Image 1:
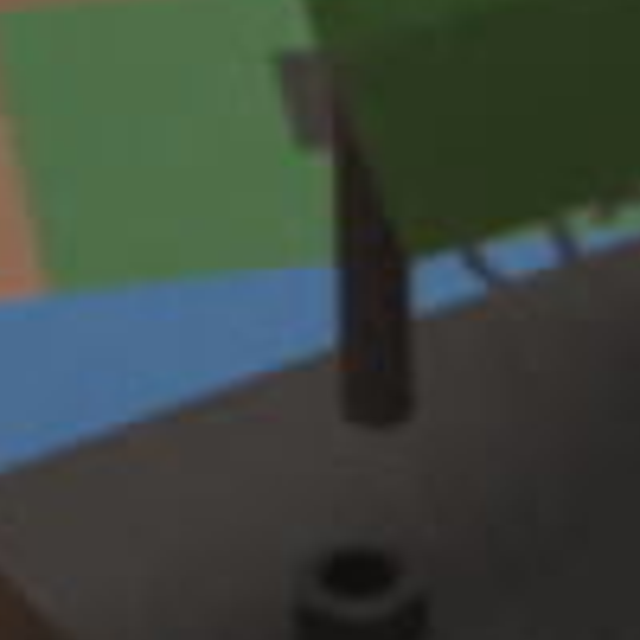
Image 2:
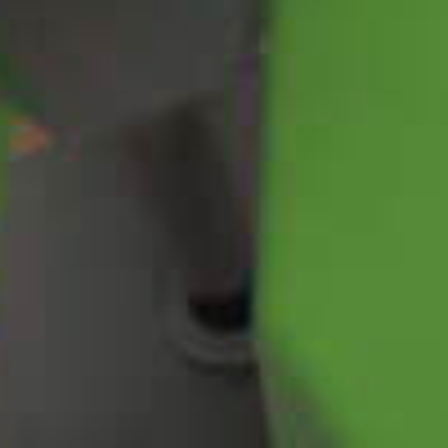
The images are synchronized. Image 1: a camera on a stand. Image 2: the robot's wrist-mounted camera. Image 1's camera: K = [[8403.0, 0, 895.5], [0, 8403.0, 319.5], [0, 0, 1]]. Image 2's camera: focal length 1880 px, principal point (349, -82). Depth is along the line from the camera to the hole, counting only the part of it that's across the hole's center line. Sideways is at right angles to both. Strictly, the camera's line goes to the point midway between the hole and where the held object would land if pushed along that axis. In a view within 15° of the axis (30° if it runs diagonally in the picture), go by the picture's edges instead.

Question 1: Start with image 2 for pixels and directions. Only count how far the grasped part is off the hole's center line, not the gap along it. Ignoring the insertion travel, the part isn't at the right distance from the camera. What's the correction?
Move it farther from the camera.
